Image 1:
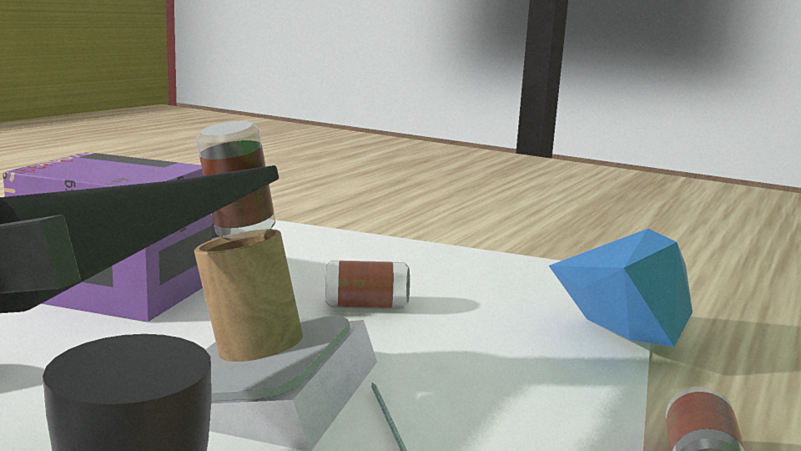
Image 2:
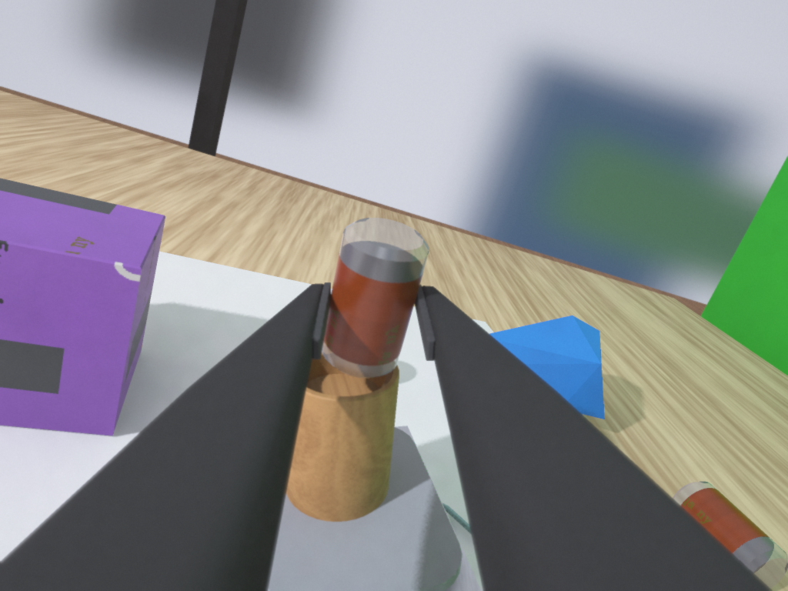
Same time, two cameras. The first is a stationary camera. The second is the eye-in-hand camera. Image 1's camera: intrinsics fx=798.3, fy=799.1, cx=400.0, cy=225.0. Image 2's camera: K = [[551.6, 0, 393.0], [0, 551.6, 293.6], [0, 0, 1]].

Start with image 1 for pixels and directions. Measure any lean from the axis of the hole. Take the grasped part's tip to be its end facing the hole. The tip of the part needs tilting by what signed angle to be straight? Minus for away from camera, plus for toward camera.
+11°
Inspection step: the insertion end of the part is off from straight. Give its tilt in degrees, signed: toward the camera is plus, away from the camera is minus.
-11°
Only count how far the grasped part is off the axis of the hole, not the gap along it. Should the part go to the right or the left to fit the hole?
It should go to the left.
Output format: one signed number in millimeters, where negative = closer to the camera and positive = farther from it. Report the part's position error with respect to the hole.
-1.9
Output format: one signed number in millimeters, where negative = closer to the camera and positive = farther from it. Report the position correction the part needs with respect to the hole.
1.9
